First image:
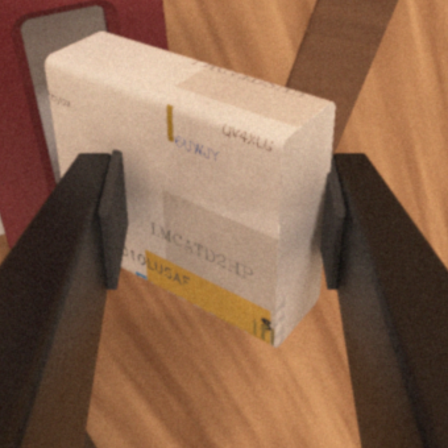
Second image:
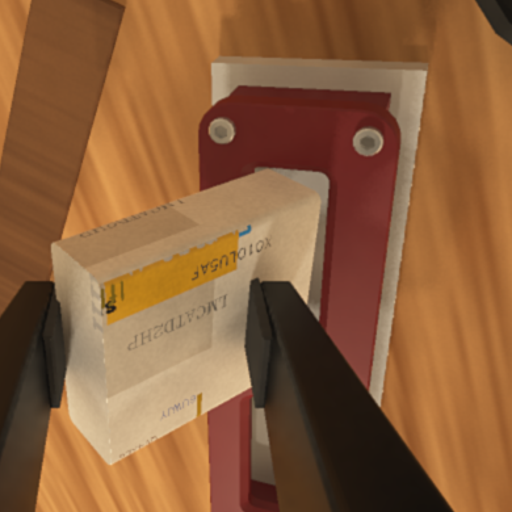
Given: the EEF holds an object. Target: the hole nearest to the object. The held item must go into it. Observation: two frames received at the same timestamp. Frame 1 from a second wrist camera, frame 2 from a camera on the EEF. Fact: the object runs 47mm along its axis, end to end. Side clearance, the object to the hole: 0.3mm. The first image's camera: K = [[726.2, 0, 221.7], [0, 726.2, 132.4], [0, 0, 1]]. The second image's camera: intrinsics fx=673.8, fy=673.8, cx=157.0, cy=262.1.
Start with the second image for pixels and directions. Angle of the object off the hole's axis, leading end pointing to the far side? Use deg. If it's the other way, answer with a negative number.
-10
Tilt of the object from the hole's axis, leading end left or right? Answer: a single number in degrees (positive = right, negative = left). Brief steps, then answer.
Leading end at (282,269)
30 mm back along its center line: (163,322)
If it were straight, that would be at (242,358)
The difference has a component of 88.6 px left
At about 5.71 px/mm, that's 88.6 / 5.71 = 15.5 mm
Its tail end leans asin(15.5 / 30) = 31° that way, so its leading end points right
Final answer: +31
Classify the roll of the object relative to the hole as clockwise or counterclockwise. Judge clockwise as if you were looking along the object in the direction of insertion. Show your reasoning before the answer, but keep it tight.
Across its leading end, its midline runs from (273,346) to (291,179)
Matched to the hole, that would run from (277,349) to (286,177)
So it's rolled about 4° clockwise
Final answer: Clockwise
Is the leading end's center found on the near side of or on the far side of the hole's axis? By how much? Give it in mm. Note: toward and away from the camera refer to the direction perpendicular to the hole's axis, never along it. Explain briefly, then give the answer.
The second image: leading end at (282,269), hole at (284,262)
The first image: leading end at (88,140), hole at (83,113)
Let g be the gap along the axis, d the offset away from the second image's camera, and s the offset to the right in the second image
s ≈ 0.2 mm
In the second image it looks 1.5 mm out along the axis: 0.54 g + 0.84 d = 1.5
In the first image it looks 5.0 mm out along the axis: 0.51 g - 0.74 d - 0.44 s = 5.0
Solving: g = 6.5 mm, d = -2.4 mm
Final answer: 2.4 mm to the near side
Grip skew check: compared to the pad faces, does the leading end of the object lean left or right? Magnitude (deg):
54 degrees right
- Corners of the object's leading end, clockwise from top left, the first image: (43,57), (106,28), (123,207), (71,244)
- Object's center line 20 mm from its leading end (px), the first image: (169,174)
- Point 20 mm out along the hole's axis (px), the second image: (260,314)
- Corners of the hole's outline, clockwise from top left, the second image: (248,169), (327,177), (315,345), (247,333)
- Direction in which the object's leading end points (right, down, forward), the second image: [0.81, -0.32, 0.49]
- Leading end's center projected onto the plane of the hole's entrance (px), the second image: (288,253)
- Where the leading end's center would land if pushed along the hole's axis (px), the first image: (80,124)
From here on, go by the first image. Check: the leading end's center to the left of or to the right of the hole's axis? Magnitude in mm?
1.4 mm left
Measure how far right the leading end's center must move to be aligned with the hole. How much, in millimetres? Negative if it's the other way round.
+1.4
